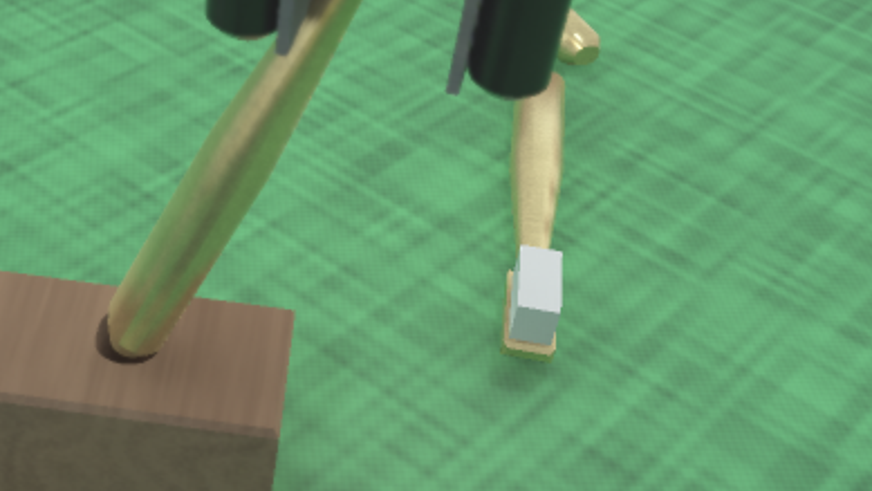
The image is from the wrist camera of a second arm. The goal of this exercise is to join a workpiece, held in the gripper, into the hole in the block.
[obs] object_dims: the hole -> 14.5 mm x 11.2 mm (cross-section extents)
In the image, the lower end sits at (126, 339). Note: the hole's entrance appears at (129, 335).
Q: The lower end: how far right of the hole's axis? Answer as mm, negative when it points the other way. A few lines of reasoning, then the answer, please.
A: Lower end at (126, 339), hole at (129, 335)
Gap along the axis ≈ 3.1 mm
Pushed straight in, it lands at (126, 352)
Its miss has a component of 2.6 px left
Scale that way ≈ 5.94 px/mm
Offset = 2.6 / 5.94 = 0.4 mm
Final answer: -0.4

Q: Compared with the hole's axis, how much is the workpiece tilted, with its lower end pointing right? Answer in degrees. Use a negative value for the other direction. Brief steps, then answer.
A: Lower end at (126, 339)
50 mm back along its center line: (259, 122)
If it were straight, that would be at (137, 82)
The difference has a component of 123.3 px right
At about 6.92 px/mm, that's 123.3 / 6.92 = 17.8 mm
Its rear end leans asin(17.8 / 50) = 21° that way, so its lower end points left
Final answer: -21

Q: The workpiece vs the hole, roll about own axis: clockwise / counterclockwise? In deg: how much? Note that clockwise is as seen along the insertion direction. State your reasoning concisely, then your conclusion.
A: Across its lower end, its midline runs from (110, 334) to (143, 344)
Matched to the hole, that would run from (110, 332) to (143, 346)
So it's rolled about 9° counterclockwise
Final answer: counterclockwise, 9 degrees

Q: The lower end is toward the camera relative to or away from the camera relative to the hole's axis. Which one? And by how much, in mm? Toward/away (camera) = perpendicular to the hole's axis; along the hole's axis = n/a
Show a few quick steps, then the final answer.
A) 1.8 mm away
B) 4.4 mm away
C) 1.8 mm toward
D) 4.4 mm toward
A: Lower end at (126, 339), hole at (129, 335)
Gap along the axis ≈ 3.1 mm
Pushed straight in, it lands at (126, 352)
Its miss has a component of 17.4 px toward the camera
Scale that way ≈ 3.98 px/mm
Offset = 17.4 / 3.98 = 4.4 mm
Final answer: D

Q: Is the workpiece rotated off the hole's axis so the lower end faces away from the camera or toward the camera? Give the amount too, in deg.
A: away, 4 degrees

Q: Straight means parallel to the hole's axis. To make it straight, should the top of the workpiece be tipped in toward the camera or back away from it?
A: It should be tipped 4 degrees back away from the camera.

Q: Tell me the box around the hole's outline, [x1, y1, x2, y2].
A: [94, 307, 163, 364]

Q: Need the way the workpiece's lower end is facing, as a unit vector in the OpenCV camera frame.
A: [-0.44, 0.63, 0.64]

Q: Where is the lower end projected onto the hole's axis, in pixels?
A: (130, 321)
